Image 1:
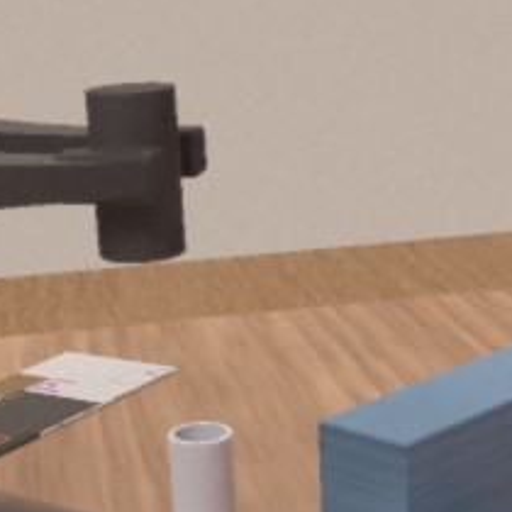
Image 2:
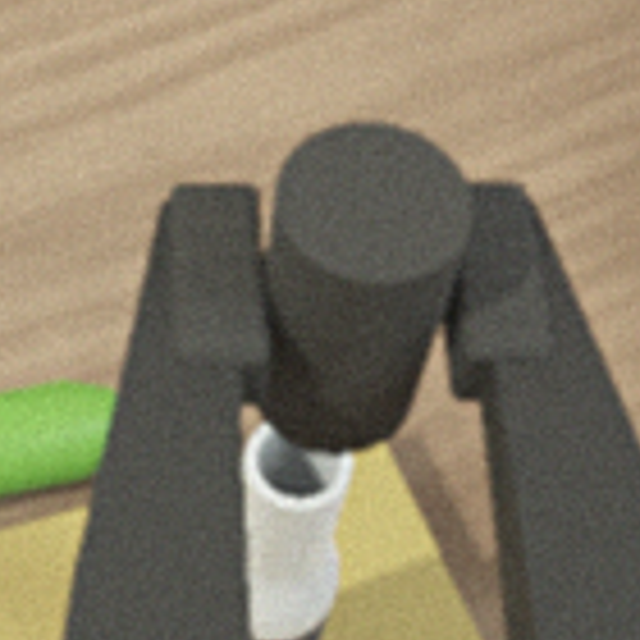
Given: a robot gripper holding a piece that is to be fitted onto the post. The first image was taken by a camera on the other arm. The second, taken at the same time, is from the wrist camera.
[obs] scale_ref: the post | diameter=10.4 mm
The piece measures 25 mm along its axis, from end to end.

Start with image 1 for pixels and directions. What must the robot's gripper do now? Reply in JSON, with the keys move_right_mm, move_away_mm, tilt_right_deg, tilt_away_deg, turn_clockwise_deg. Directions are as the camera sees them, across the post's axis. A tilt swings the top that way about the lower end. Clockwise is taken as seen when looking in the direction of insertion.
{"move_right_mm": 7.0, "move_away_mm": -2.9, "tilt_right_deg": 0, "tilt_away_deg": 0, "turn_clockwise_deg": 0}
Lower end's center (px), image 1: (142, 253)
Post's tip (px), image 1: (200, 432)
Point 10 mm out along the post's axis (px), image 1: (196, 373)
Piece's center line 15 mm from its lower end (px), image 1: (135, 156)
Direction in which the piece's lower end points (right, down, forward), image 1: [0.06, 0.94, 0.34]
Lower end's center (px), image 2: (332, 383)
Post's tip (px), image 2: (298, 460)
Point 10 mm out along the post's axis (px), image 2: (309, 412)
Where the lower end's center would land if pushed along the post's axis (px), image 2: (297, 530)
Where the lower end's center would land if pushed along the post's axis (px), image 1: (156, 429)
